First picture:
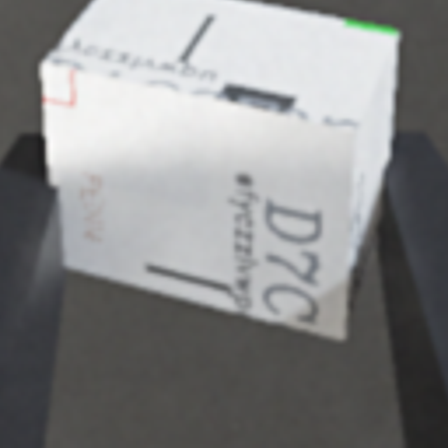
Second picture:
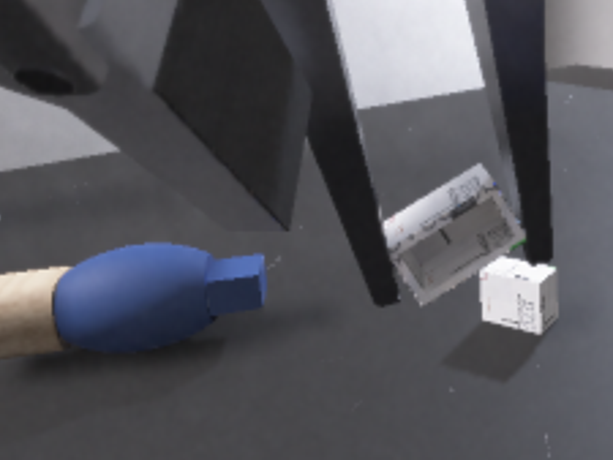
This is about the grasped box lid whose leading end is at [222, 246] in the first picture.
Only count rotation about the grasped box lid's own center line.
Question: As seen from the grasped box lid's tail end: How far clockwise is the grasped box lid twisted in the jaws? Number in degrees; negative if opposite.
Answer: +19
